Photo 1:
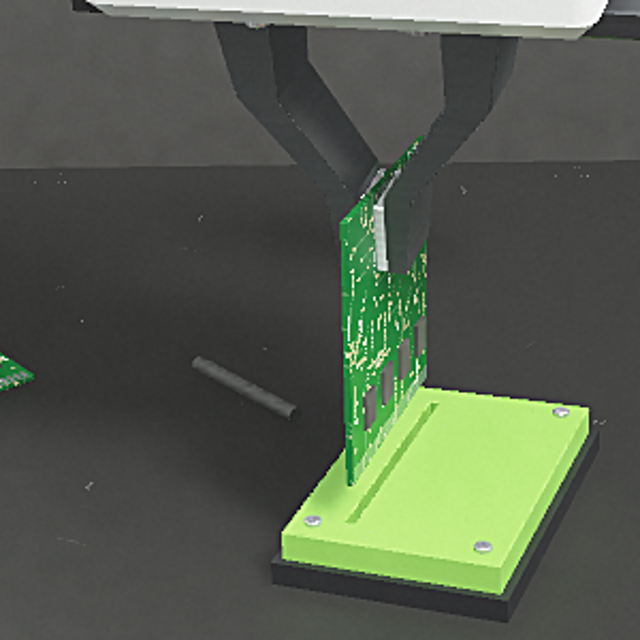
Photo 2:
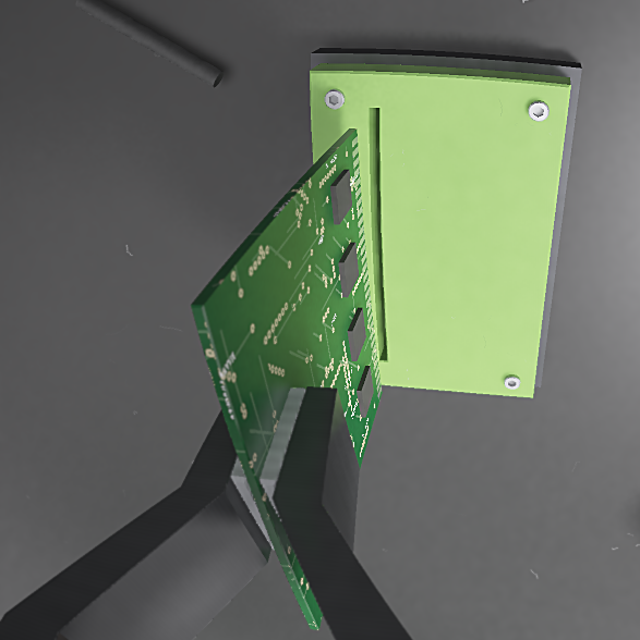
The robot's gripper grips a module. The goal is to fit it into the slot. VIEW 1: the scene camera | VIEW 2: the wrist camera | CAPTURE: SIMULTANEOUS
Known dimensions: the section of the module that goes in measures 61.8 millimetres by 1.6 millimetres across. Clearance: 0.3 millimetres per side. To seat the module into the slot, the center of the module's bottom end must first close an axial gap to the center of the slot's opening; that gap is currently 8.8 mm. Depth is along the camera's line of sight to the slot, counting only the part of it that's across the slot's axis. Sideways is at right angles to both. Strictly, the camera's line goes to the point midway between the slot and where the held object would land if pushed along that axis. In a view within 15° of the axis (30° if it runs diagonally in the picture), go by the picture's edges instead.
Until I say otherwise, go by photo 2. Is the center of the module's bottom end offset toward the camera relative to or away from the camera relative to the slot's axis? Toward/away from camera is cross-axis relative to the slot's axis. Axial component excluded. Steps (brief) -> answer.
Photo 2: leading end at (364, 274), slot at (376, 248)
Photo 1: leading end at (389, 428), slot at (394, 459)
Let g be the gap along the axis, d the offset away from photo 2's camera, and s the offset to the right in photo 2
s ≈ 0.1 mm
In photo 2 it looks 5.9 mm out along the axis: 0.53 g + 0.85 d = 5.9
In photo 1 it looks 7.2 mm out along the axis: 0.88 g - 0.34 d - 0.33 s = 7.2
Solving: g = 8.8 mm, d = 1.5 mm
Answer: away
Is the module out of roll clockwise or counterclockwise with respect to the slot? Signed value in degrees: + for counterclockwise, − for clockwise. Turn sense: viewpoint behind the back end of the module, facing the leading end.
3
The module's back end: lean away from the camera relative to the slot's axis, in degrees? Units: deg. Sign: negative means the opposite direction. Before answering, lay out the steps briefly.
Leading end at (364, 274)
50 mm back along its center line: (289, 446)
If it were straight, that would be at (287, 454)
The difference has a component of 8.2 px toward the camera
At about 4.27 px/mm, that's 8.2 / 4.27 = 1.9 mm
Its back end leans asin(1.9 / 50) = 2° that way, so its leading end points away from the camera
Answer: -2
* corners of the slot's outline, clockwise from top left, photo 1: (429, 402), (438, 403), (354, 522), (346, 520)
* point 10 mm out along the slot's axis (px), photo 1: (393, 421)
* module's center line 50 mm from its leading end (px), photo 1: (386, 228)
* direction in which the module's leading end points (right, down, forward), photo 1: [0.04, 0.93, 0.36]
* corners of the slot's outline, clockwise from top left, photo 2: (368, 110), (379, 111), (387, 359), (378, 359)
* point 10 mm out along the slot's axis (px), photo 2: (365, 271)
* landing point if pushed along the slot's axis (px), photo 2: (374, 253)
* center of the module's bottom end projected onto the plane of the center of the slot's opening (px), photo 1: (390, 461)
